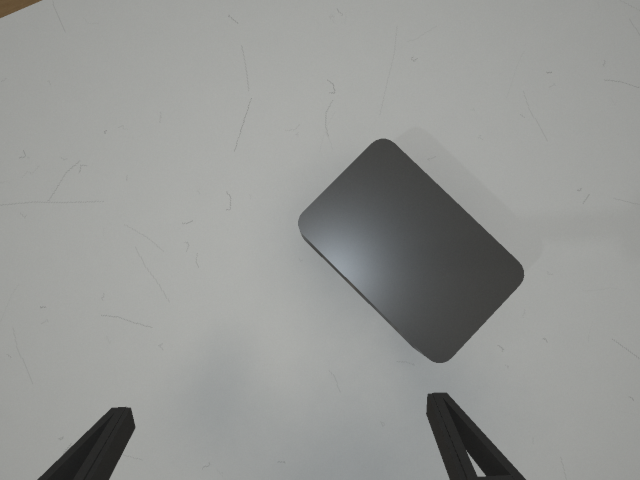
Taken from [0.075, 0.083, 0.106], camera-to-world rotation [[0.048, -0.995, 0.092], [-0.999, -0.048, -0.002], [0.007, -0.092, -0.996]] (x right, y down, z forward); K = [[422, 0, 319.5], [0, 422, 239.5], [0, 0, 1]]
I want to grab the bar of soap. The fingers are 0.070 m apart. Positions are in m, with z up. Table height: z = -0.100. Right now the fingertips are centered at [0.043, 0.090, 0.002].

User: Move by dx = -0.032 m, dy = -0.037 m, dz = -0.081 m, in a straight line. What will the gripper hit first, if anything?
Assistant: Nothing

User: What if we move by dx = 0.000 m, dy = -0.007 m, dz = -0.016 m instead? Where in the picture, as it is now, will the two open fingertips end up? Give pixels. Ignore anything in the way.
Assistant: [185, 398] and [437, 387]

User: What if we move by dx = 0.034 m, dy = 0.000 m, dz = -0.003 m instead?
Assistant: [150, 272] and [426, 260]

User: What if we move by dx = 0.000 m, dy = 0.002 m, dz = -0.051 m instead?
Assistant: [190, 370] and [384, 361]

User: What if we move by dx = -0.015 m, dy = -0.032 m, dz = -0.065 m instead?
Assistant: [284, 407] and [463, 399]

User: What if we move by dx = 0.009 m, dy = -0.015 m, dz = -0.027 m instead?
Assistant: [224, 359] and [452, 349]

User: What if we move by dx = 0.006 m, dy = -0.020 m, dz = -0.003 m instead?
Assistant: [220, 393] and [503, 381]

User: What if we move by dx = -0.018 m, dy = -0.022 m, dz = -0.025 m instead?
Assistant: [241, 456] and [478, 445]
